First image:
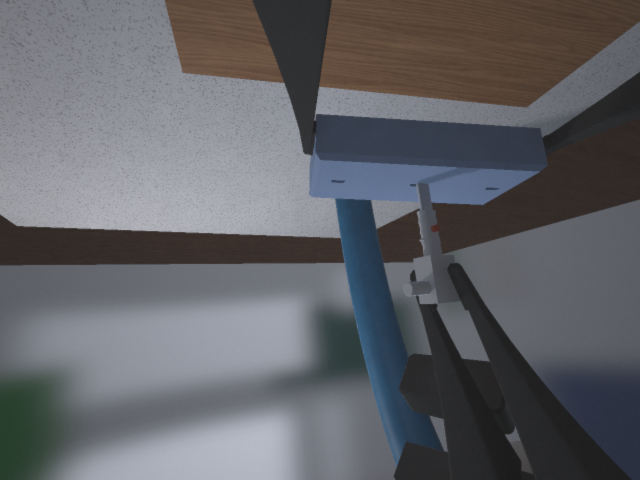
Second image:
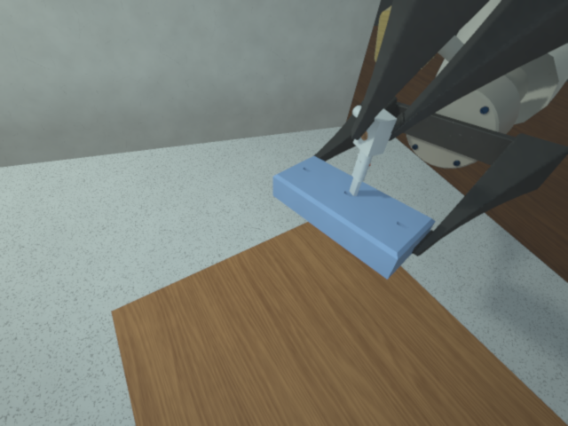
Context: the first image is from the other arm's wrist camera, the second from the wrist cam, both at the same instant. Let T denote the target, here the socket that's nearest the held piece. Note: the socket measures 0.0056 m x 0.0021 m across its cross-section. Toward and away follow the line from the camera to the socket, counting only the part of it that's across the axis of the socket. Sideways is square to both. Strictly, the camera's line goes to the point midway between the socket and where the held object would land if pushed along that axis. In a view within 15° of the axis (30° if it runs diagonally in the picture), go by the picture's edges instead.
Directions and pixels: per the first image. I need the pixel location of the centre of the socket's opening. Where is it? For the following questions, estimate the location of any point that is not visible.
[416, 185]
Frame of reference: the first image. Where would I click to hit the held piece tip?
[421, 184]
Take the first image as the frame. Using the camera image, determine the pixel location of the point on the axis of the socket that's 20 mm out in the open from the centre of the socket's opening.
[420, 235]
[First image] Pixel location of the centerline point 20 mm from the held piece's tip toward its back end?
[429, 236]
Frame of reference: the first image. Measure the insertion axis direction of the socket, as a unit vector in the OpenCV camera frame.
[0.01, -0.97, 0.25]
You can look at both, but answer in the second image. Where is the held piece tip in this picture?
[352, 193]
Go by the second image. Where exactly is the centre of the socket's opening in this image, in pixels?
[348, 194]
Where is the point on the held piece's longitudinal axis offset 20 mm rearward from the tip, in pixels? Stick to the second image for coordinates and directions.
[363, 162]
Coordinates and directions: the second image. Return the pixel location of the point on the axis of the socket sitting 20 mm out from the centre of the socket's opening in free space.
[356, 160]
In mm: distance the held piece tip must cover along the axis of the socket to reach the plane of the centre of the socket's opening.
0.4 mm
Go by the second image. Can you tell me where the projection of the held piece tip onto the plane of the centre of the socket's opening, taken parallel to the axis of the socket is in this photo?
[352, 193]
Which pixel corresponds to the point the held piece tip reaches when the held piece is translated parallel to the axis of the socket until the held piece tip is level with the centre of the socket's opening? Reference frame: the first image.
[421, 183]
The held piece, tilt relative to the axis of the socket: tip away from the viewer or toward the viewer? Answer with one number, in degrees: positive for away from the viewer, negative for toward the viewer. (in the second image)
5
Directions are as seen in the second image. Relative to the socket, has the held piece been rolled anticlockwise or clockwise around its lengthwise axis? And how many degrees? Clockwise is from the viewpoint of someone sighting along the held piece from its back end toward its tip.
Unclear from this view: somewhere between 31° clockwise and 7° anticlockwise. I'd look again from closer, or from another side.
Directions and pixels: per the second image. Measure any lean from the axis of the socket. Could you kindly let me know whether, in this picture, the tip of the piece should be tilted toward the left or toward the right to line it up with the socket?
The tip should be tilted toward the right.
